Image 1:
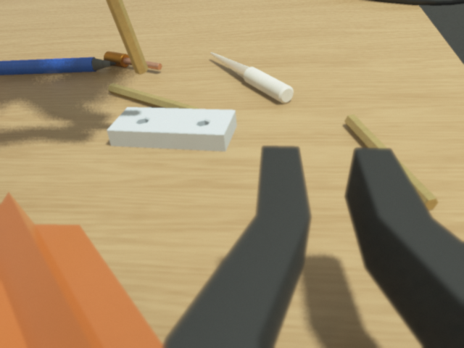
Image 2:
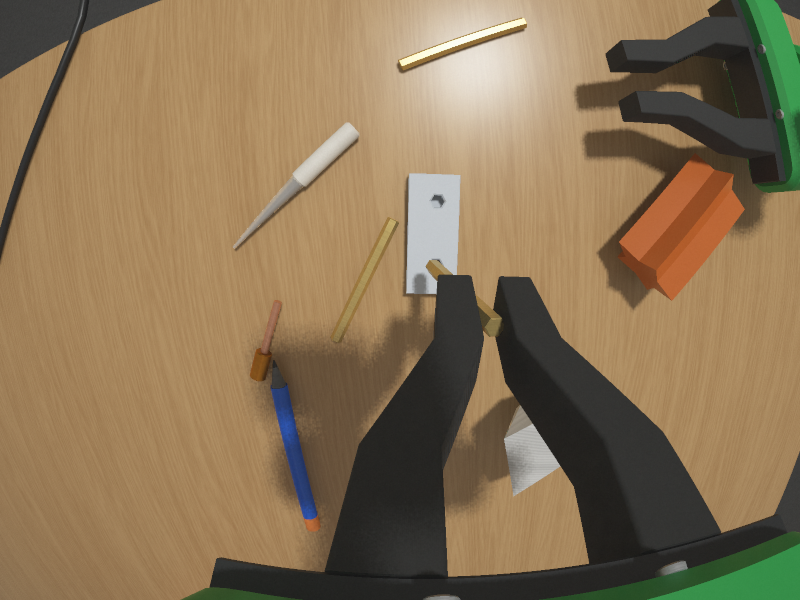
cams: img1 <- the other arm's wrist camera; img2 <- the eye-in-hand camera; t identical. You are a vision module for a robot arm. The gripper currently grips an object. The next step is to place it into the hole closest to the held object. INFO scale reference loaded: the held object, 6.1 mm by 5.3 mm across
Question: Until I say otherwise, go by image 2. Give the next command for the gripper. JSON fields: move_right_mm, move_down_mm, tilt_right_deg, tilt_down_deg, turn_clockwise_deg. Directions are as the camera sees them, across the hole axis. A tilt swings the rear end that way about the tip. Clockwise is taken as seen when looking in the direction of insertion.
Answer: {"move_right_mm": 2.9, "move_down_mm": 3.6, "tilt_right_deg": -11, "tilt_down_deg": -5, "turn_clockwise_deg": 0}
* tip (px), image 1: (142, 71)
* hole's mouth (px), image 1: (142, 120)
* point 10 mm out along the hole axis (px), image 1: (138, 100)
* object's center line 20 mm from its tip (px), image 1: (126, 30)
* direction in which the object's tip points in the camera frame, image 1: [0.20, 0.70, 0.69]
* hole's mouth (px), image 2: (435, 265)
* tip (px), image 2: (432, 266)
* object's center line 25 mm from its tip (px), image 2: (450, 283)
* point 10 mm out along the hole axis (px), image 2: (437, 269)
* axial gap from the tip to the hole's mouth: 23.2 mm
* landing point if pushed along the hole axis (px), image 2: (429, 257)
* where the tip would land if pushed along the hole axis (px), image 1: (151, 117)
